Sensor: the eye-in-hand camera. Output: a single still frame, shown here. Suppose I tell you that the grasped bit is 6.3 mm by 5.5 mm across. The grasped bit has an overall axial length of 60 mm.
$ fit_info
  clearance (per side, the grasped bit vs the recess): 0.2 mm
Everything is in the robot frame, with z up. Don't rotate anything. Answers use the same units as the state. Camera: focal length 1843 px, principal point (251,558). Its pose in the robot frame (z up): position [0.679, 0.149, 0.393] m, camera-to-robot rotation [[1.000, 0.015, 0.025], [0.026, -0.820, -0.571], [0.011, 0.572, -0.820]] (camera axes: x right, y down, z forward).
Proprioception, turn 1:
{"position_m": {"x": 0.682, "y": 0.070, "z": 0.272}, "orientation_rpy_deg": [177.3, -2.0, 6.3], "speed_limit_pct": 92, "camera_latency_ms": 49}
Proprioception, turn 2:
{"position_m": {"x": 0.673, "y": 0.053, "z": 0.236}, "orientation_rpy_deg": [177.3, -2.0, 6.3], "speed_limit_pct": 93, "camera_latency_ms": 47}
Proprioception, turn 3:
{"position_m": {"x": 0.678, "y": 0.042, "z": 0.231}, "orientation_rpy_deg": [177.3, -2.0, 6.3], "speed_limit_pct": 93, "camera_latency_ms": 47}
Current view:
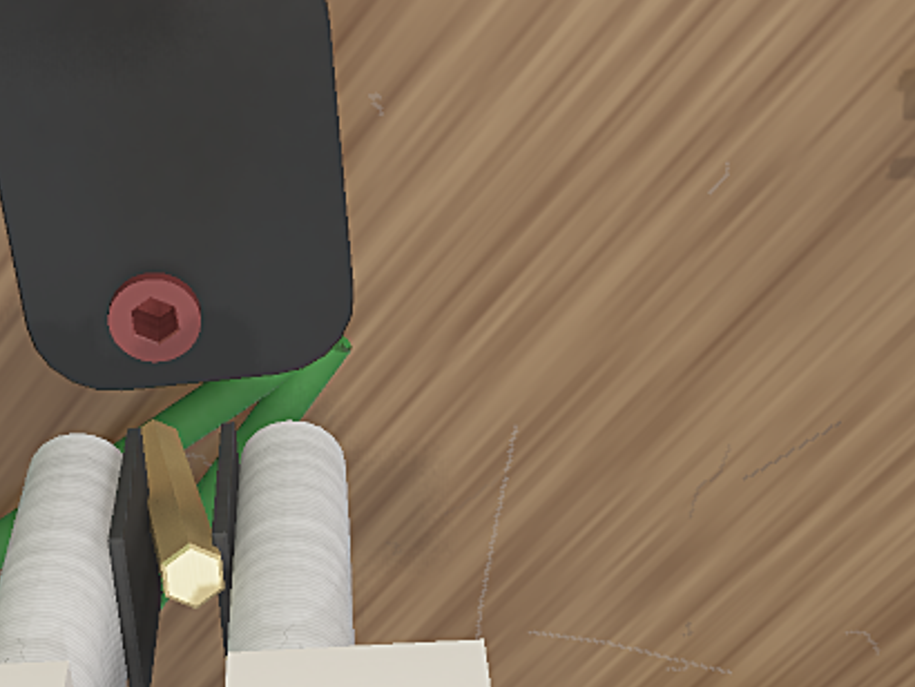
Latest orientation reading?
[177.3, -2.0, 6.3]
